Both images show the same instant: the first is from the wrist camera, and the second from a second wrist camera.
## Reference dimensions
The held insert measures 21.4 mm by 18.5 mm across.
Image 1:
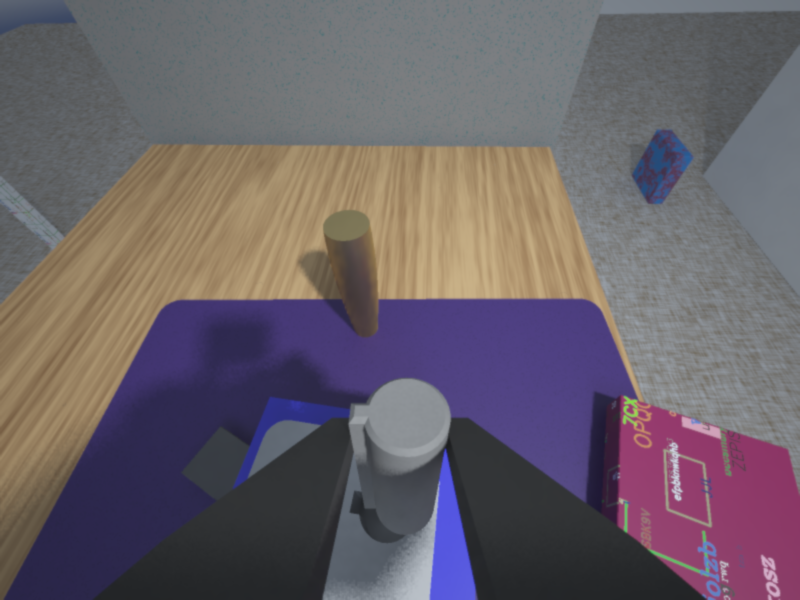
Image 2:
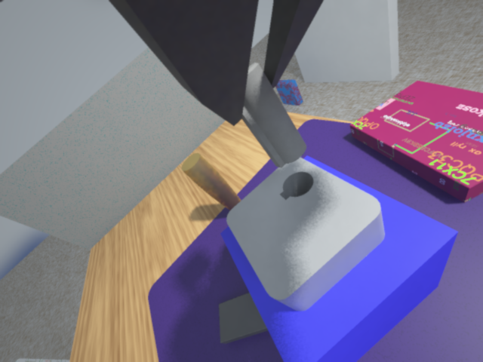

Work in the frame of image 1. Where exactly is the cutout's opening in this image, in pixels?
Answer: (387, 508)
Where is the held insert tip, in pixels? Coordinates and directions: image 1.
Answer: (404, 501)
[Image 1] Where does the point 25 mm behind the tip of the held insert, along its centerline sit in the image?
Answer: (405, 466)
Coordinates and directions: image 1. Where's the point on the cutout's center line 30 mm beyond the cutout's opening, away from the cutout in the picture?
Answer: (381, 494)
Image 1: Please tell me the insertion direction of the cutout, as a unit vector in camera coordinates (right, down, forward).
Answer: [0.03, 0.61, 0.79]
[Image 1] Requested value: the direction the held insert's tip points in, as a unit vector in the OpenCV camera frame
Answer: [0.00, 0.75, 0.66]
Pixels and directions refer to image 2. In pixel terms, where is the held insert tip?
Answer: (292, 154)
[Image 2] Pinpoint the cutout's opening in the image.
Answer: (297, 183)
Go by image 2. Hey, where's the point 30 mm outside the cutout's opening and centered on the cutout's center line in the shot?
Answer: (279, 153)
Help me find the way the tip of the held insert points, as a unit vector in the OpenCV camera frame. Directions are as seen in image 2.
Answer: [0.59, 0.67, 0.45]
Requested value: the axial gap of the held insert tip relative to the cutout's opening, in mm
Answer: 22.5
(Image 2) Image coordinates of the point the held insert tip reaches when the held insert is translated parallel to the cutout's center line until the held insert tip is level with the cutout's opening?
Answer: (304, 177)
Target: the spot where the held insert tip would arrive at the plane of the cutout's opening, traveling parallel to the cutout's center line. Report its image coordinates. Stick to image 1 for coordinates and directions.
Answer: (405, 510)
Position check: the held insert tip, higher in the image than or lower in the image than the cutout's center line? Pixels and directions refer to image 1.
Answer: Lower
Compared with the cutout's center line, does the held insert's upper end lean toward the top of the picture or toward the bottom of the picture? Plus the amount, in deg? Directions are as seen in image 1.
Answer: 11° up
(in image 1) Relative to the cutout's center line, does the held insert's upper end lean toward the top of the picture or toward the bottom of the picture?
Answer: Up
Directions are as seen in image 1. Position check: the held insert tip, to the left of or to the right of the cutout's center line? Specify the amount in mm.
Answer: 6.7 mm right
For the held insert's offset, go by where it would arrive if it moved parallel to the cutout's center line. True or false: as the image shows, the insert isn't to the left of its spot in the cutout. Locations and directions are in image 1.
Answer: True
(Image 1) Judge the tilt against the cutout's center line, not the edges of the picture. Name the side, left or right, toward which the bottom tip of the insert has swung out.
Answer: left
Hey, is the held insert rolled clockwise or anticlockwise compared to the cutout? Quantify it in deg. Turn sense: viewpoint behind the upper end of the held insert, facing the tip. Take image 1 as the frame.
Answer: 10° anticlockwise
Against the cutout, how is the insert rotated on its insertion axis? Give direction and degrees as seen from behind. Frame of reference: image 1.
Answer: Anticlockwise 10°
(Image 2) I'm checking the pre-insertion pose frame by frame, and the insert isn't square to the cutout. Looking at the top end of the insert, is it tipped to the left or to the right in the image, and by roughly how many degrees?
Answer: To the left, about 4°
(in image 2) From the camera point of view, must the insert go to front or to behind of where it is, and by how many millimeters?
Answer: To front, 2.6 mm
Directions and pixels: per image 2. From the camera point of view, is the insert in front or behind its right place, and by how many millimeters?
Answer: Behind, 2.6 mm
